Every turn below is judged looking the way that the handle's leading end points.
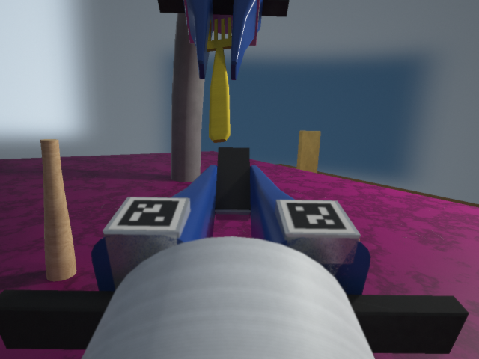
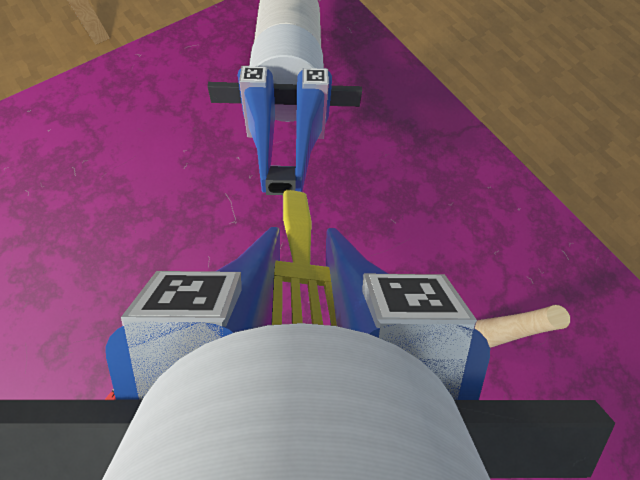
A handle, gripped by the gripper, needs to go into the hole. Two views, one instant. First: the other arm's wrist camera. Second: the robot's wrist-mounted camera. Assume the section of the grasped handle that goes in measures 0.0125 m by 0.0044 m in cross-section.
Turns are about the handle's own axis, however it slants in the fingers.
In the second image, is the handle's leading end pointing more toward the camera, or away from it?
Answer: Away
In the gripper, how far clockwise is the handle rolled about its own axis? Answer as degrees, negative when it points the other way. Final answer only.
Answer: 8
